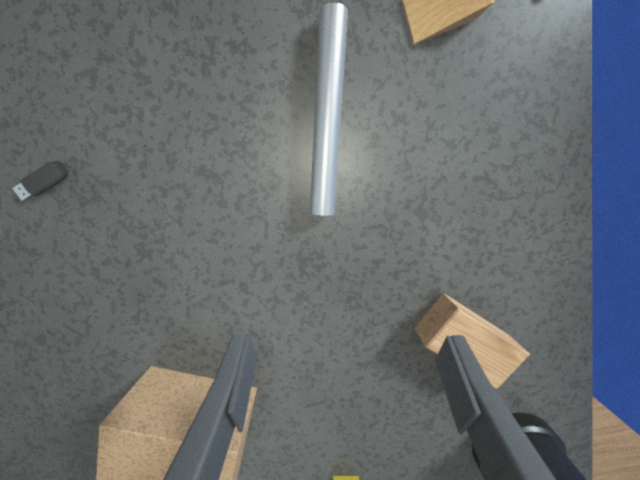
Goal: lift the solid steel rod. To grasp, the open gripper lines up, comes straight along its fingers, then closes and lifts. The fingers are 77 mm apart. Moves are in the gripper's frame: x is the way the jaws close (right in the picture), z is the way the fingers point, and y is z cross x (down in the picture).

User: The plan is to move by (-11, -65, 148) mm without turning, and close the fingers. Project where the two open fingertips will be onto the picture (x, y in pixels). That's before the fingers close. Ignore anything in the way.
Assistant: (263, 93) and (377, 93)

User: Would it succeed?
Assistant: No
